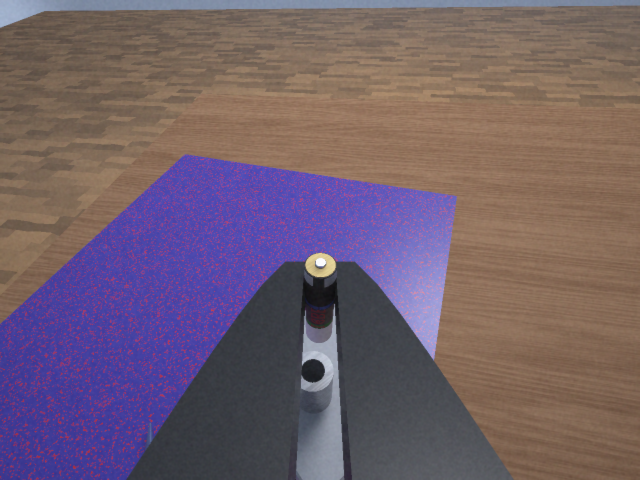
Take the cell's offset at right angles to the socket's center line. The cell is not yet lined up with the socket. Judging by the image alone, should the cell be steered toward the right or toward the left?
Toward the left
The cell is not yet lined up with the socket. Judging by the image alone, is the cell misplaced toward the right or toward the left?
Toward the right
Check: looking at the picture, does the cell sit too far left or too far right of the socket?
Too far right
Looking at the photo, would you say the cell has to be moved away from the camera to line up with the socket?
No
